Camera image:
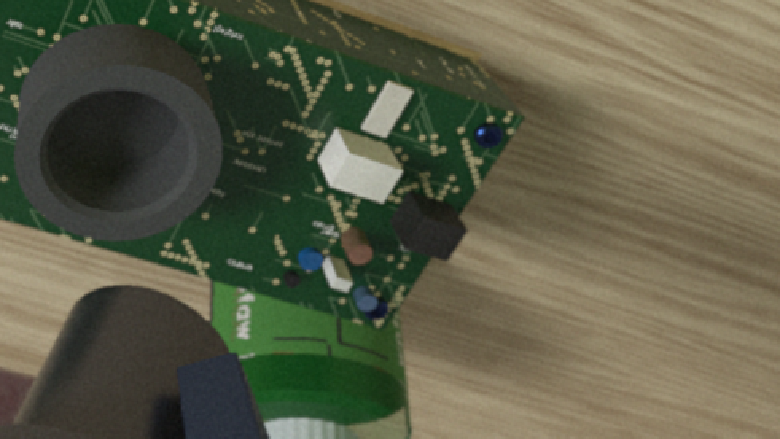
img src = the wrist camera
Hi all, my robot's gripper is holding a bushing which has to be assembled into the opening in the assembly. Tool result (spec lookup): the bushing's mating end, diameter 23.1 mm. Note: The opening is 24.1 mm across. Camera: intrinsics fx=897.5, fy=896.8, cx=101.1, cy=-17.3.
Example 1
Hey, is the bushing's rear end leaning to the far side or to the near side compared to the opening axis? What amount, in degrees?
0.4° to the far side
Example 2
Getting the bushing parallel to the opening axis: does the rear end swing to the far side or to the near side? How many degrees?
0.4° to the near side
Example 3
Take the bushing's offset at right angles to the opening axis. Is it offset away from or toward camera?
Away
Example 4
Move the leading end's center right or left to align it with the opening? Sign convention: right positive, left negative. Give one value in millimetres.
-1.2
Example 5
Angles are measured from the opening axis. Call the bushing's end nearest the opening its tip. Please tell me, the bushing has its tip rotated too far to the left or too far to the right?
Too far to the right.
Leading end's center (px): (147, 354)
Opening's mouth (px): (118, 157)
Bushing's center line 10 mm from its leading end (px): (123, 417)
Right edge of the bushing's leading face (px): (234, 372)
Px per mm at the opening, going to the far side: 5.0
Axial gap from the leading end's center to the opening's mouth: 37.7 mm
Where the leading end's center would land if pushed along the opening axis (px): (128, 182)
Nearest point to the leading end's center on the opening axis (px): (135, 325)
